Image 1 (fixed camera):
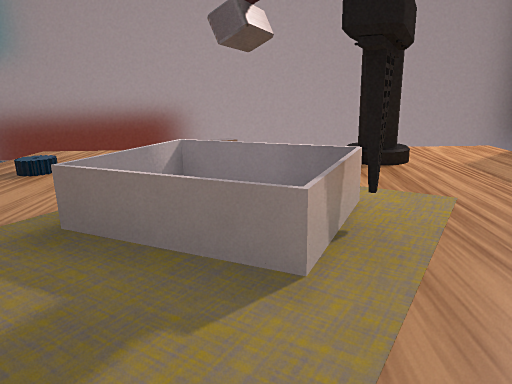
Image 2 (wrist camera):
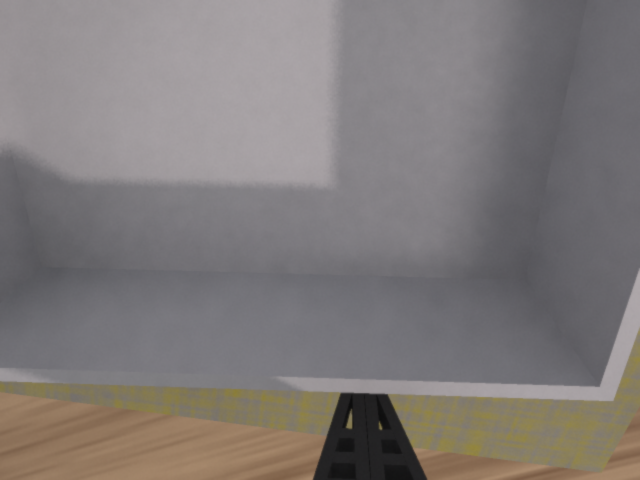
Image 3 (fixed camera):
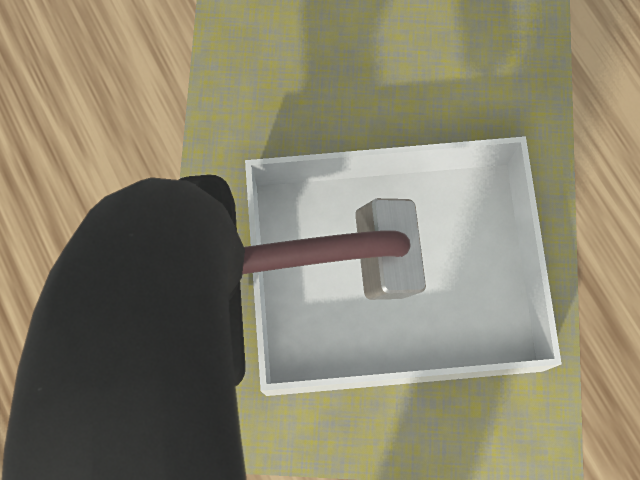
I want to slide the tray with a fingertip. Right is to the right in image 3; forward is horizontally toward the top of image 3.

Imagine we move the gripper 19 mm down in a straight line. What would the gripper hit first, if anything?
Nothing
